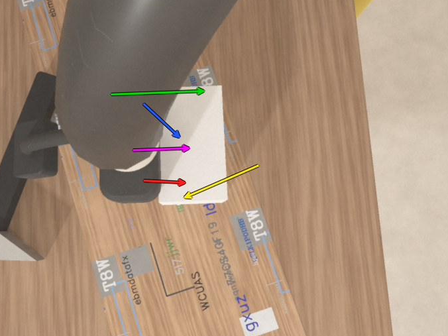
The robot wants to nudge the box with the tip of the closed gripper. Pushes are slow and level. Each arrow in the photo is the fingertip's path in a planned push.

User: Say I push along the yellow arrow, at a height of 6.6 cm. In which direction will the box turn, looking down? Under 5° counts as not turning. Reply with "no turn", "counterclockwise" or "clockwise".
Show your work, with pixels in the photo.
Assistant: The push goes from (257, 165) to (185, 197).
In the photo, it goes mostly left.
The center of mass is at (190, 148).
The push's line passes below the center of mass.
Pushing left, below the center of mass, turns it clockwise.
Answer: clockwise
